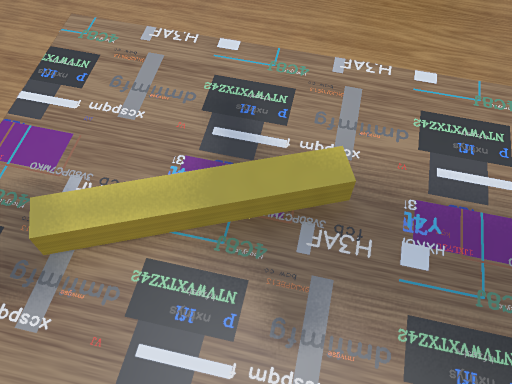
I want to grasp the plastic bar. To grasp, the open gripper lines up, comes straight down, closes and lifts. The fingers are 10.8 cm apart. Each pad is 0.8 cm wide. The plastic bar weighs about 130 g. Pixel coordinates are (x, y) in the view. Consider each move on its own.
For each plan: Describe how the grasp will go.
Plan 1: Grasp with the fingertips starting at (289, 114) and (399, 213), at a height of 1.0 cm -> A finger catches its edge, and pushes it aside.
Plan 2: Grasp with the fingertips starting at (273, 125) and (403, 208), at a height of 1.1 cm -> It slips out as the fingers close.
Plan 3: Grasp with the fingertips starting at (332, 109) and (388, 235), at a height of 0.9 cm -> The fingers miss it, and close on air.
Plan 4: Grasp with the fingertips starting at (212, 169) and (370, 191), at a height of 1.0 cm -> It slips out as the fingers close.
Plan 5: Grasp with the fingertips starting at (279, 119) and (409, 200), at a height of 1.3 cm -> It slips out as the fingers close.
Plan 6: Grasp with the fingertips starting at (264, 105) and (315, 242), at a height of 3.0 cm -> The fingers miss it, and close on air.
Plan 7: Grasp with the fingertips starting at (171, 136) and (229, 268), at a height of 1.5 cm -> It's held firmly, and lifts cleanly.
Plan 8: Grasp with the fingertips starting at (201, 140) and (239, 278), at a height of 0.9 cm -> It's held firmly, and lifts cleanly.
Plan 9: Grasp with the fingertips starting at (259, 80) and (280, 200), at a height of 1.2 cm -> A finger hits the plastic bar on the way in.
